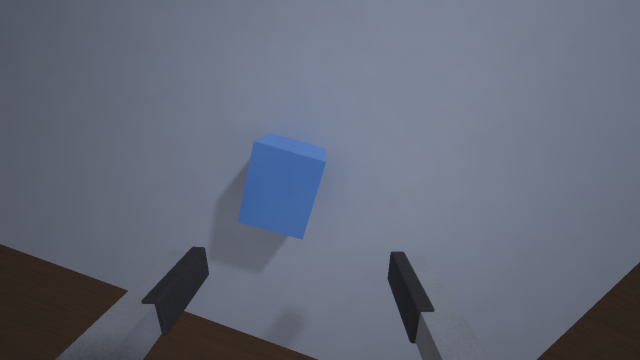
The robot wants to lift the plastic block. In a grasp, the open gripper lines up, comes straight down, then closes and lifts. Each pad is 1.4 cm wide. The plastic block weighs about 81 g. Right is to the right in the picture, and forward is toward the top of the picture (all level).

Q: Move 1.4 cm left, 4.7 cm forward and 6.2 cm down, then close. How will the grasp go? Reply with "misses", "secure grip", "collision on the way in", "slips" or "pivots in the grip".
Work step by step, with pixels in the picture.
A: Open fingertips: (220, 146) and (350, 148)
Their height above the table: 1.1 cm
Way in: clear.
The fingers overlap it by 3.1 cm from their tips.
Width at the pads: 4.2 cm
Once gripped, the pads press on it about 5° from head-on.
Weight: about 81 g
Center of mass: (285, 182), 2.3 cm horizontally from the middle of where it's gripped
The pads can hold that.
Answer: secure grip
